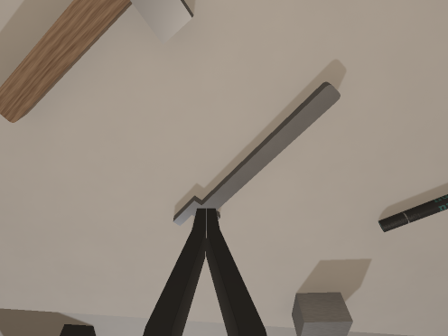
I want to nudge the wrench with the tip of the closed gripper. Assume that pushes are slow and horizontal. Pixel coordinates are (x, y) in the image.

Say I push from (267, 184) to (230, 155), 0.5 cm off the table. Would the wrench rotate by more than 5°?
Yes
